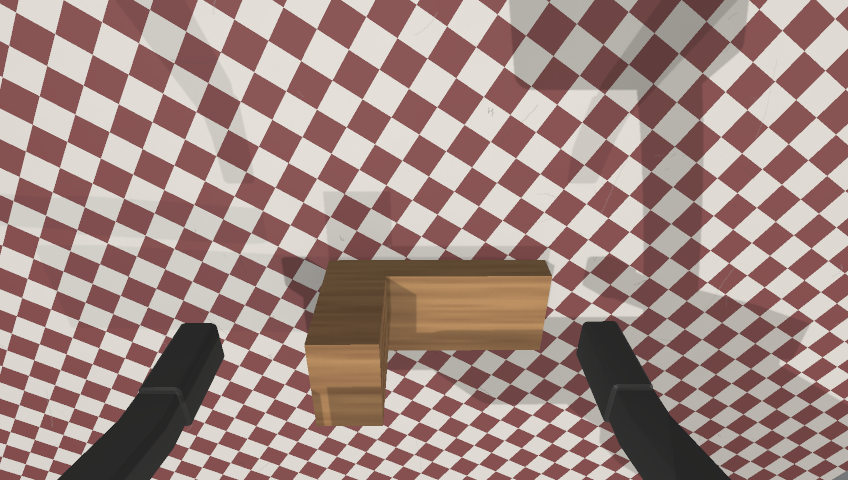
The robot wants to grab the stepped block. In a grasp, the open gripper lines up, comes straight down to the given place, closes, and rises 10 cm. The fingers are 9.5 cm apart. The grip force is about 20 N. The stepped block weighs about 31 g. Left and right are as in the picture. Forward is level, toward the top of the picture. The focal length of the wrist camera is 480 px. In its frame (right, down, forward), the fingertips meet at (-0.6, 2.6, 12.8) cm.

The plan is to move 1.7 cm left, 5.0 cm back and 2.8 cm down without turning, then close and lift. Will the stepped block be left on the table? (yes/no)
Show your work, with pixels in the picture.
Open fingertips: (229, 393) and (488, 391)
Their height above the table: 2.1 cm
Way in: clear.
Between the pads: nothing. They close 0.6 cm to the side of it.
Answer: yes
